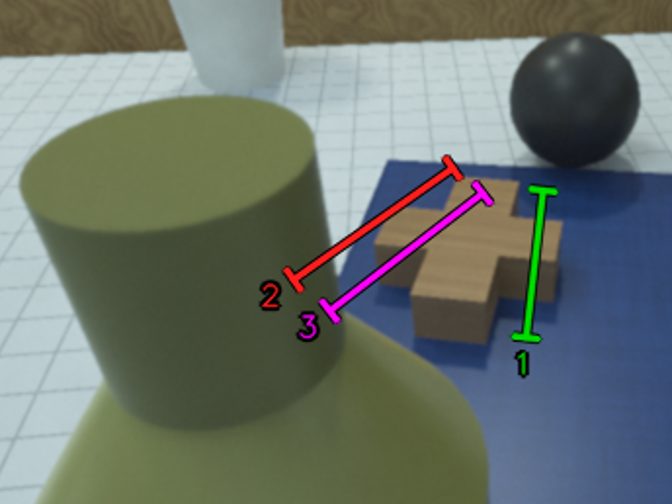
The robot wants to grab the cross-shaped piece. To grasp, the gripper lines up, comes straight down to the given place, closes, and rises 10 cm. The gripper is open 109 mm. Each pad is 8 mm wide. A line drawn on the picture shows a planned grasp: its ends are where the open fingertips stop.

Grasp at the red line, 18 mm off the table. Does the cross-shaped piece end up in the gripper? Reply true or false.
false
